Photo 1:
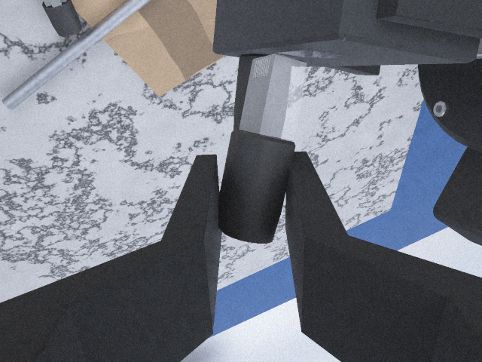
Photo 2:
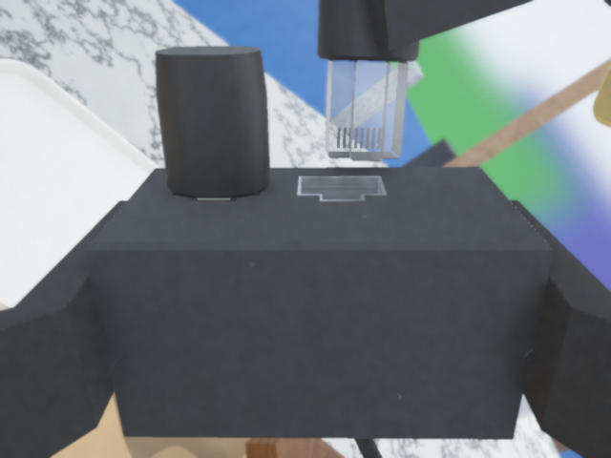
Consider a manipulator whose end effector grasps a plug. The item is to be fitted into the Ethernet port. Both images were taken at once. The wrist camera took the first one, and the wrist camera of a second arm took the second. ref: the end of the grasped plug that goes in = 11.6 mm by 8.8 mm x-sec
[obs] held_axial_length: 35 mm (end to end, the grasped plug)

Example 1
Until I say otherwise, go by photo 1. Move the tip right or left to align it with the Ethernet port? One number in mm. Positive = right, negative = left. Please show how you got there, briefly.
Tip at (278, 60), Ethernet port at (305, 53)
Gap along the axis ≈ 2.4 mm
Pushed straight in, it lands at (280, 47)
Its miss has a component of 25.4 px left
Scale that way ≈ 4.97 px/mm
Offset = 25.4 / 4.97 = 5.1 mm
Answer: 5.1
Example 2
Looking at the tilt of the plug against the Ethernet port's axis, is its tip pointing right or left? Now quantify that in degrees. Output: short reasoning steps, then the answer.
Tip at (278, 60)
30 mm back along its center line: (248, 208)
If it were straight, that would be at (261, 207)
The difference has a component of 11.8 px left
At about 4.83 px/mm, that's 11.8 / 4.83 = 2.4 mm
Its tail end leans asin(2.4 / 30) = 5° that way, so its tip points right
Answer: right, 5 deg
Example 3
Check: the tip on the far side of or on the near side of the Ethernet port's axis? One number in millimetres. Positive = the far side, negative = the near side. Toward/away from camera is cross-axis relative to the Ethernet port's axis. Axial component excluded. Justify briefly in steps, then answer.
Photo 1: tip at (278, 60), Ethernet port at (305, 53)
Photo 2: tip at (361, 154), Ethernet port at (340, 185)
Let g be the gap along the axis, d the offset away from photo 1's camera, and s the offset to the right in photo 1
s ≈ -5.1 mm
In photo 1 it looks 1.6 mm out along the axis: 0.99 g + 0.1 d = 1.6
In photo 2 it looks 3.3 mm across the axis (right is positive): -0.85 d + 0.53 s = 3.3
Solving: g = 2.3 mm, d = -7.1 mm
Answer: -7.1
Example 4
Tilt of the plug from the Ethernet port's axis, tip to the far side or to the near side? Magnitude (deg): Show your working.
Tip at (278, 60)
30 mm back along its center line: (248, 208)
If it were straight, that would be at (261, 207)
The difference has a component of 3.3 px to the near side
At about 1.3 px/mm, that's 3.3 / 1.3 = 2.5 mm
Its tail end leans asin(2.5 / 30) = 5° that way, so its tip points to the far side
Answer: far side, 5 deg
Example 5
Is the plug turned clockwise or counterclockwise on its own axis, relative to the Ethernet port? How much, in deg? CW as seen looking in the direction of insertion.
counterclockwise, 4 deg
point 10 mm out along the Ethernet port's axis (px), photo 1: (298, 101)
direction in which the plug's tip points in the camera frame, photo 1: [0.19, -0.97, -0.12]
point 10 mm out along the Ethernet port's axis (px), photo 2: (342, 121)
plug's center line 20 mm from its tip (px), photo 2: (369, 26)
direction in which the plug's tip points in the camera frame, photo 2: [-0.03, 0.95, 0.32]
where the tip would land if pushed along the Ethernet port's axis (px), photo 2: (360, 168)
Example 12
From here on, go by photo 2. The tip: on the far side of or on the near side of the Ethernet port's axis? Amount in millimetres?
far side, 8.2 mm
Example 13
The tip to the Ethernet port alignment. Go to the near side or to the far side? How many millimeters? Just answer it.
near side, 8.2 mm
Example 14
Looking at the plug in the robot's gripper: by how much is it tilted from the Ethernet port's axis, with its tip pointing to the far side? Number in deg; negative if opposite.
-7
